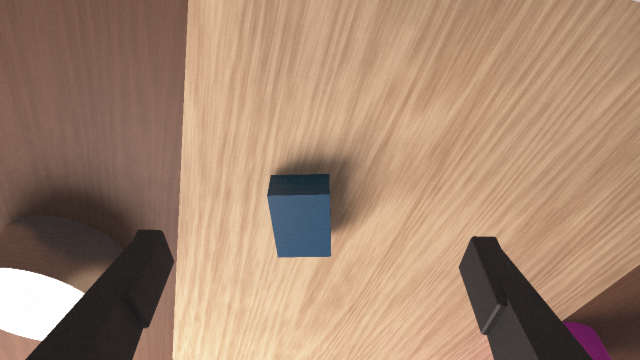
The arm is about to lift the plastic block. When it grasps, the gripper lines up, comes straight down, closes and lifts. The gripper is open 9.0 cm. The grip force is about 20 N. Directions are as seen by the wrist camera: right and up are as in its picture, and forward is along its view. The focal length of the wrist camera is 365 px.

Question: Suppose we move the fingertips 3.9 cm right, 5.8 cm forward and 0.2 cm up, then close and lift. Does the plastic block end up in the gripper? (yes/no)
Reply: no
